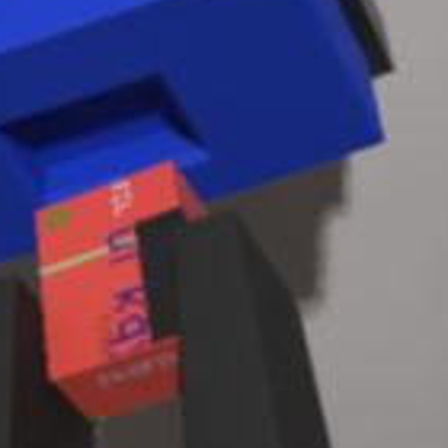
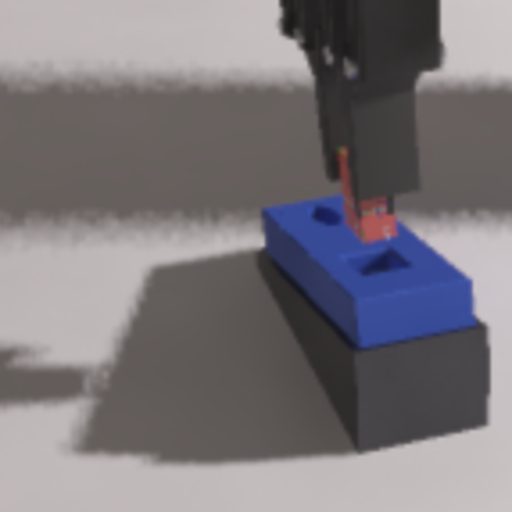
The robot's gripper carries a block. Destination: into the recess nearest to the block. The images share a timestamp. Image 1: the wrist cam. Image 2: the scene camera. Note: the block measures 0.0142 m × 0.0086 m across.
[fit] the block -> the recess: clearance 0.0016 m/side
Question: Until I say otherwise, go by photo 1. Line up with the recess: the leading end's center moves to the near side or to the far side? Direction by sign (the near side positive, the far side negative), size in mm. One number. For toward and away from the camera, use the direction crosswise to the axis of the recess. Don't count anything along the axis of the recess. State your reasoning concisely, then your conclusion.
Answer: Photo 1: leading end at (121, 210), recess at (98, 145)
Photo 2: leading end at (371, 230), recess at (375, 260)
Let g be the gap along the axis, d the offset away from photo 1's camera, and s the offset to the right in photo 1
s ≈ 2.2 mm
In photo 1 it looks 6.6 mm out along the axis: 0.73 g + 0.68 d - 0.01 s = 6.6
In photo 2 it looks -0.5 mm across the axis (right is positive): -0.99 d - 0.12 s = -0.5
Solving: g = 8.8 mm, d = 0.2 mm
Answer: 0.2
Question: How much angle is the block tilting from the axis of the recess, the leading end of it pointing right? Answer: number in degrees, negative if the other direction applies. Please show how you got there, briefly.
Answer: Leading end at (121, 210)
20 mm back along its center line: (144, 375)
If it were straight, that would be at (125, 376)
The difference has a component of 19.0 px right
At about 11.55 px/mm, that's 19.0 / 11.55 = 1.6 mm
Its back end leans asin(1.6 / 20) = 5° that way, so its leading end points left
Answer: -5
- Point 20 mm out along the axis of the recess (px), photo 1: (99, 299)
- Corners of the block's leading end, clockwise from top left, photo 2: (346, 224), (378, 217), (396, 236), (364, 243)
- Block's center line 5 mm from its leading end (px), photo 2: (369, 211)
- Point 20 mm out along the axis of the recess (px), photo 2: (368, 185)
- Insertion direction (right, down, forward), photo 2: [0.07, 0.93, 0.35]
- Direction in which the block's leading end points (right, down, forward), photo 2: [0.07, 0.90, 0.42]
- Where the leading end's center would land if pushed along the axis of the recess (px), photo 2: (374, 263)
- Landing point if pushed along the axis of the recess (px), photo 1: (120, 145)
